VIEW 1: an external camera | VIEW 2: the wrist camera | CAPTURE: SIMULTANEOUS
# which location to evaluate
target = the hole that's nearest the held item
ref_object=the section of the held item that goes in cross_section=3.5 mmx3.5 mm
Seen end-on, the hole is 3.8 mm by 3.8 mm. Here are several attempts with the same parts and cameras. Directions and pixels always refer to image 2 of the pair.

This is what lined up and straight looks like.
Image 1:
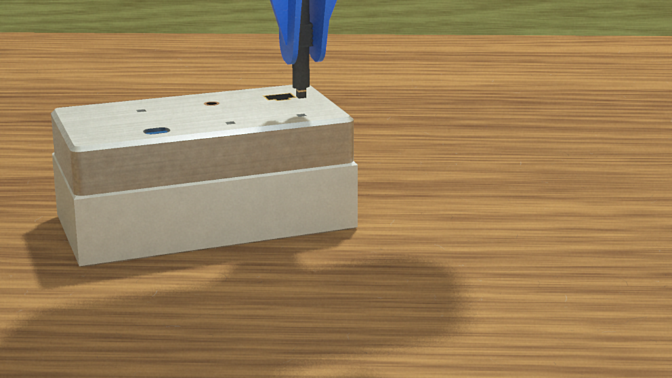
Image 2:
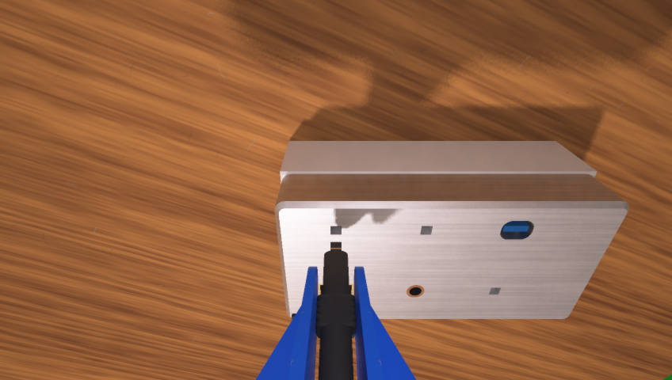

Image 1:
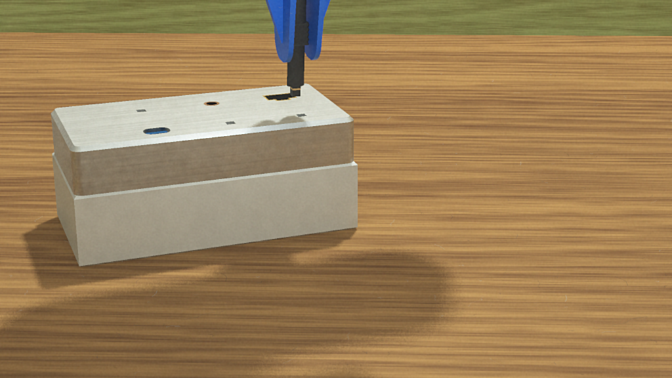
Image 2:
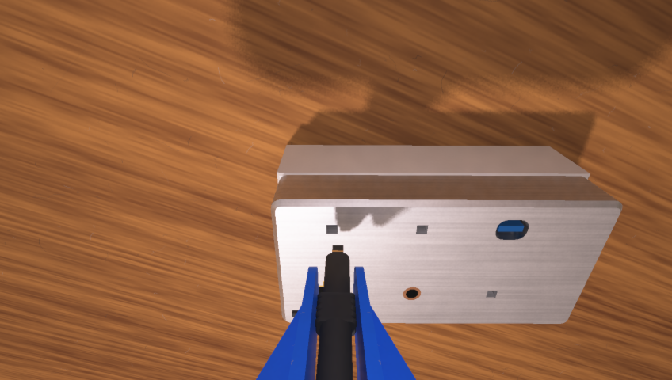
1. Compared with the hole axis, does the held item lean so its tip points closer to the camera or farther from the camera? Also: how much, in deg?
2° farther
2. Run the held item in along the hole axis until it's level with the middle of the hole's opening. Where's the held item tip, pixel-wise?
[337, 233]

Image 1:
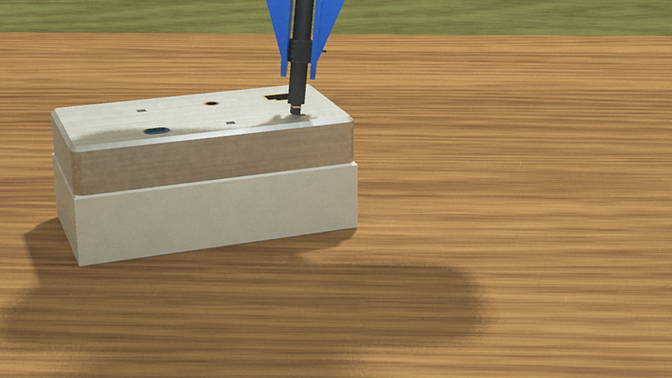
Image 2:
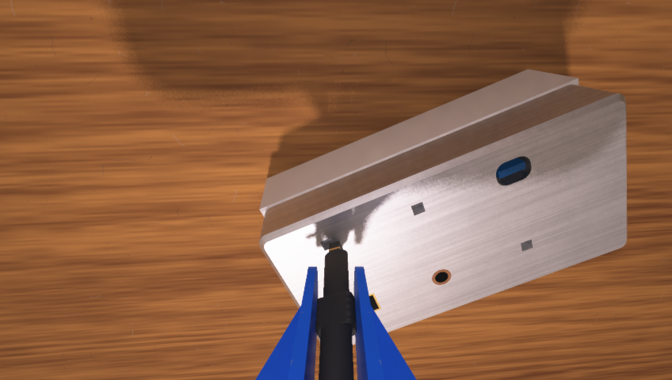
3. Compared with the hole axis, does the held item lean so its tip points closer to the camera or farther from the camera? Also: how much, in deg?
6° closer
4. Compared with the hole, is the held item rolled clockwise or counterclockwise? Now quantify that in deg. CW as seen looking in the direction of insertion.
1° clockwise
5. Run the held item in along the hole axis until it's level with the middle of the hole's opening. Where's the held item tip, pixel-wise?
[336, 244]

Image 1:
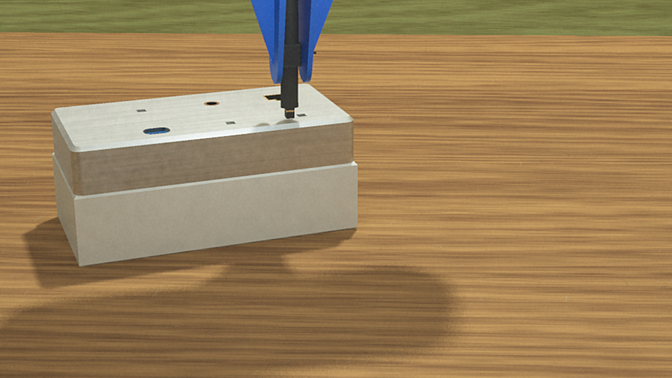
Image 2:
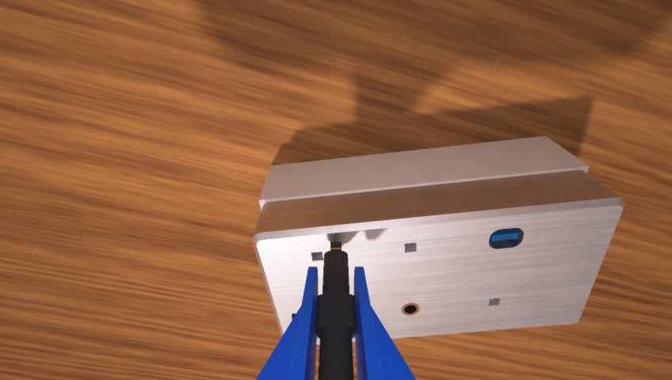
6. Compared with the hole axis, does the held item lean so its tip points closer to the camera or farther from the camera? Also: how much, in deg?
1° closer
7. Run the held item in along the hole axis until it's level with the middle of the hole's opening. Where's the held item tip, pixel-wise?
[335, 243]

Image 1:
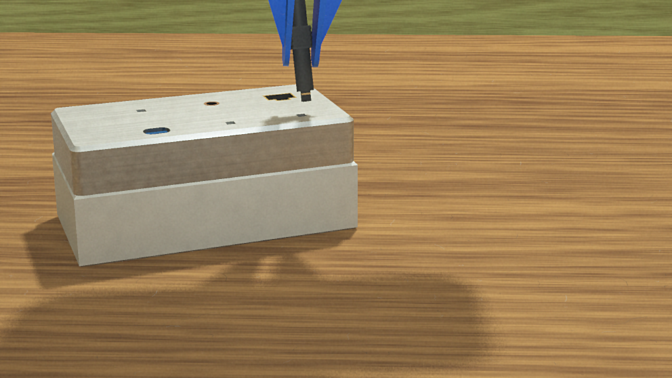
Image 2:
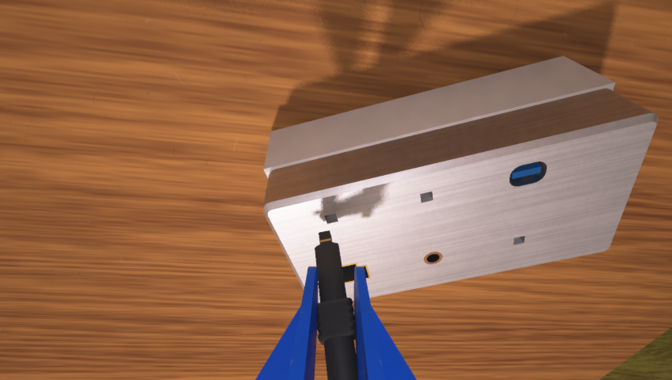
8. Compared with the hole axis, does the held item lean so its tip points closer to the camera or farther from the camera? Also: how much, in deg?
14° closer
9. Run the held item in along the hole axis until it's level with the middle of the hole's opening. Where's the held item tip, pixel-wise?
[324, 221]
